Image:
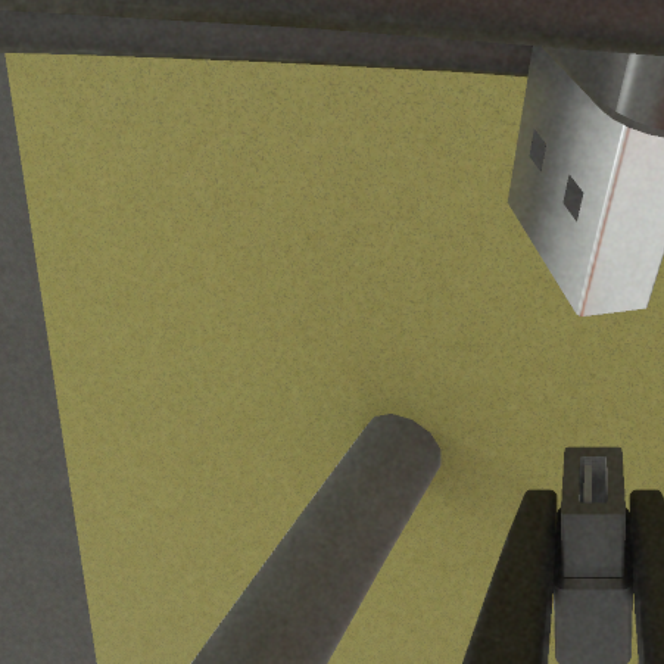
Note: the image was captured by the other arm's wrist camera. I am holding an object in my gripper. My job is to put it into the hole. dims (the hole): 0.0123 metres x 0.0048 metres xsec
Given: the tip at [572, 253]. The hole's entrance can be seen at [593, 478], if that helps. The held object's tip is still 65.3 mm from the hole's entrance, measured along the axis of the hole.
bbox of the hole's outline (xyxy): [578, 456, 607, 502]
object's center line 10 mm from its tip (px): [606, 101]
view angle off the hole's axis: 52°
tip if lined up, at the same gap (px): [593, 90]

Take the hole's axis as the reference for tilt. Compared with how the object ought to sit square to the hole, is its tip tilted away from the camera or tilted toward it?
Away from the camera

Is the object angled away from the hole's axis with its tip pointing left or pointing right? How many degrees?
12° left

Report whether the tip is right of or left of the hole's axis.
left

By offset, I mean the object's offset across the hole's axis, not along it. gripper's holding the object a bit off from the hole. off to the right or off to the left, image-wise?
to the left

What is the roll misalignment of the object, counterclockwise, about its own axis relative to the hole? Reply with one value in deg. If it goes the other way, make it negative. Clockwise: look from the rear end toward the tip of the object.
26

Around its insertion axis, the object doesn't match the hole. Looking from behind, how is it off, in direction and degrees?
Counter-clockwise by 26°

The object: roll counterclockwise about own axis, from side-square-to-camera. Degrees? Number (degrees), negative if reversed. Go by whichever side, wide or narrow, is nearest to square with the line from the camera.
30

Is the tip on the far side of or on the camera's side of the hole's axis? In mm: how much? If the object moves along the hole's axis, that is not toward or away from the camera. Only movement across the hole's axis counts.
62 mm to the camera's side

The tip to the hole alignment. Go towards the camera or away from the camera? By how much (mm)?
62 mm away
